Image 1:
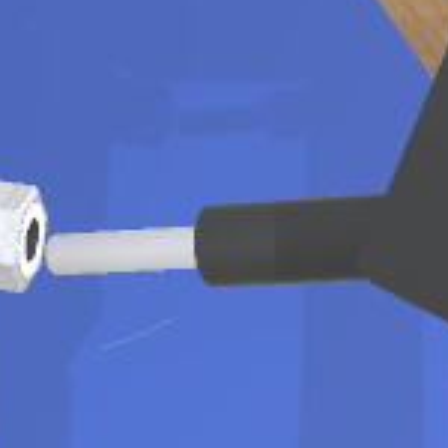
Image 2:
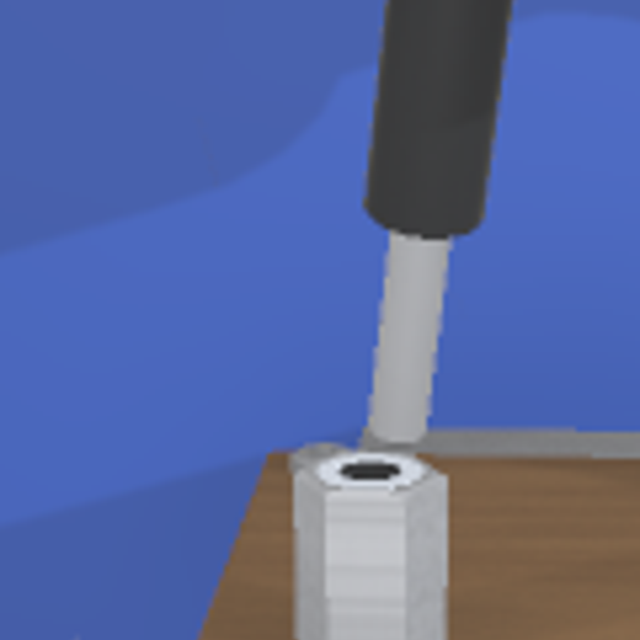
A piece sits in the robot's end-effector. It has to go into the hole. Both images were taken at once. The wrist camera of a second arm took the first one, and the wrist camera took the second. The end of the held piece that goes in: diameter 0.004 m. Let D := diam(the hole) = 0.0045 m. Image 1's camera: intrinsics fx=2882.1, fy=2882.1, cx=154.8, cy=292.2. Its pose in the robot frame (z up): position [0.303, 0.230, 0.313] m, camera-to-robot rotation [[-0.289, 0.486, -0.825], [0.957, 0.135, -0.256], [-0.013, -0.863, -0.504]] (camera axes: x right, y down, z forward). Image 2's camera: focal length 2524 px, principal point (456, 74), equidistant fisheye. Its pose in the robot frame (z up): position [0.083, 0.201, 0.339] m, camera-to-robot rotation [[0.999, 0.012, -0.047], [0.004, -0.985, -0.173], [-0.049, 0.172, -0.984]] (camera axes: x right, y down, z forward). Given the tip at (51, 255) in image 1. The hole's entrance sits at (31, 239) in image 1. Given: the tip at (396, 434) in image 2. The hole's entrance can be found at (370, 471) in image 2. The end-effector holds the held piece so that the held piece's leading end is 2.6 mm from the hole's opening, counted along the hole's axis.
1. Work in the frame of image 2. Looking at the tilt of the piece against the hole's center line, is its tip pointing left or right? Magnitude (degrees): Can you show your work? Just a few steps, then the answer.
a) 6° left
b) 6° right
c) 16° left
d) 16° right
Tip at (396, 434)
30 mm back along its center line: (443, 44)
If it were straight, that would be at (395, 5)
The difference has a component of 46.3 px right
At about 15.35 px/mm, that's 46.3 / 15.35 = 3.0 mm
Its back end leans asin(3.0 / 30) = 6° that way, so its tip points left
Answer: a
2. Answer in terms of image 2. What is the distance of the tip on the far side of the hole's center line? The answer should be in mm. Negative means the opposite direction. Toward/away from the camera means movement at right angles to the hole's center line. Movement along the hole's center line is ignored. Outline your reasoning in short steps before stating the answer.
Image 2: tip at (396, 434), hole at (370, 471)
Image 1: tip at (51, 255), hole at (31, 239)
Let g be the gap along the axis, d the offset away from image 2's camera, and s the offset to the right in image 2
s ≈ 1.8 mm
In image 2 it looks 2.5 mm out along the axis: 0.95 g + 0.32 d = 2.5
In image 1 it looks 1.2 mm across the axis (down is positive): 0.82 d + 0.58 s = 1.2
Solving: g = 2.6 mm, d = 0.2 mm
Answer: 0.2
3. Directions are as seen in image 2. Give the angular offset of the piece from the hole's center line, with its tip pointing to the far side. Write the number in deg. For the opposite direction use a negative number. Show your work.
If it were straight, the piece would be seen about 72° from end-on
It's seen about 56° from end-on
Its back end leans 72 - 56 = 16° to the near side, so its tip points to the far side
Answer: 16
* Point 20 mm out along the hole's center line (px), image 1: (226, 266)
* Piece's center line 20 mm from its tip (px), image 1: (231, 244)
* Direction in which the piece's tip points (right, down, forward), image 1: [-0.88, 0.04, 0.48]
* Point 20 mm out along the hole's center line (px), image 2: (368, 190)
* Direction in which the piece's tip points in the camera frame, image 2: [-0.11, 0.89, 0.43]
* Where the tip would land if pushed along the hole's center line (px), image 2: (396, 470)
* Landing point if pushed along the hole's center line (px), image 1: (26, 251)
